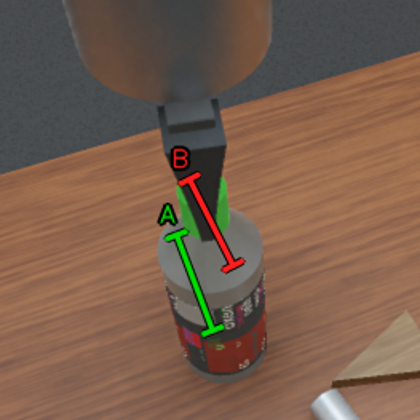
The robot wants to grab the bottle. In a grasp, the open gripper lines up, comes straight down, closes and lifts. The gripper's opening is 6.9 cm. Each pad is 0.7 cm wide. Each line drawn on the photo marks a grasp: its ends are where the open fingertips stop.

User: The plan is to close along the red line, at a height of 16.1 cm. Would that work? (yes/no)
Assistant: yes
